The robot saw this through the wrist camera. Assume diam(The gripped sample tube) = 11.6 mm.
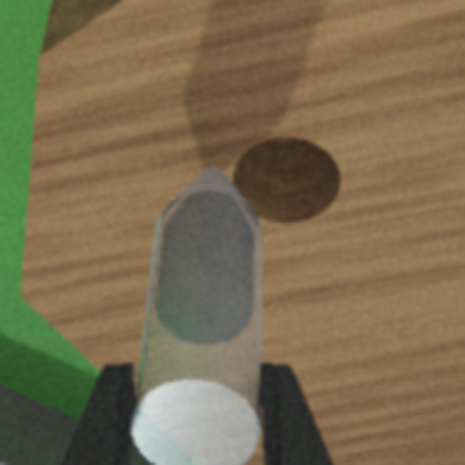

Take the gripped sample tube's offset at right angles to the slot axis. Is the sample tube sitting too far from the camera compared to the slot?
No
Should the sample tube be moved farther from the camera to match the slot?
Yes
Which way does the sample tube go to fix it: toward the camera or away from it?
Away from the camera, 1.3 mm.
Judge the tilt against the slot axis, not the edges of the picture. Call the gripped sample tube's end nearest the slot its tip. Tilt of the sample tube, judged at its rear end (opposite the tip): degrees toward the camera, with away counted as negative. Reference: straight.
3°
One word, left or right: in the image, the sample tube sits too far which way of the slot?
left
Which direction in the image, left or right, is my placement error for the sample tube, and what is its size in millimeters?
Left, 8.4 mm
